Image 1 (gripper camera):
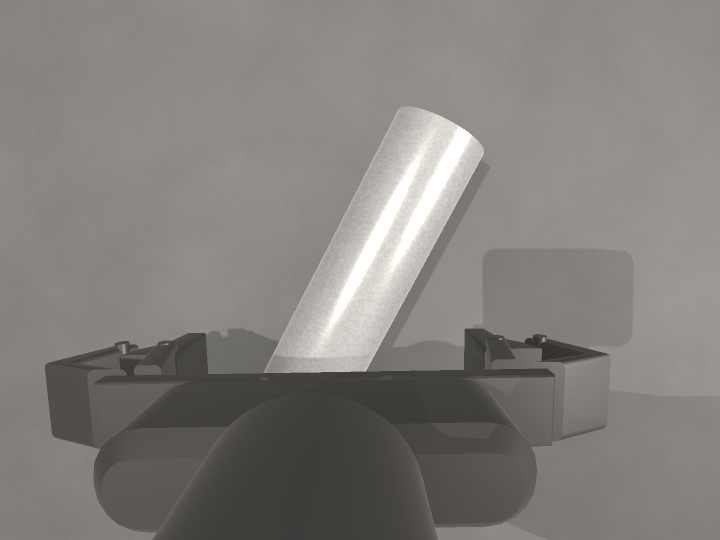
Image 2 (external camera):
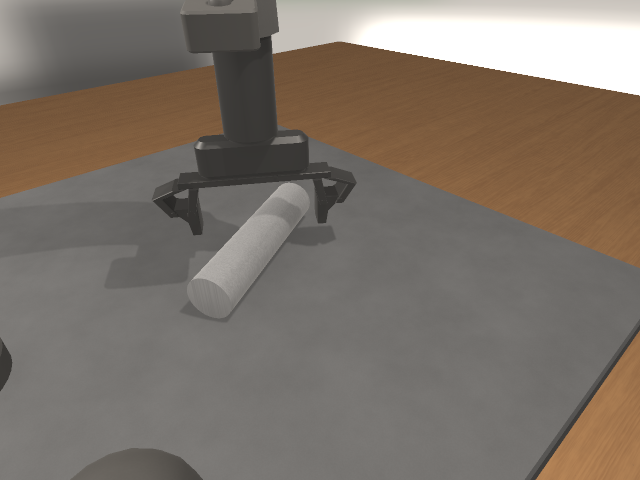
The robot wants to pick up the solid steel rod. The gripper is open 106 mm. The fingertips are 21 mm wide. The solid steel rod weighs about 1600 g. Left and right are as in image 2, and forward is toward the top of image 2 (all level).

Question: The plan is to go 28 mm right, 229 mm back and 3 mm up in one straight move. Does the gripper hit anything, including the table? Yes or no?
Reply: Yes
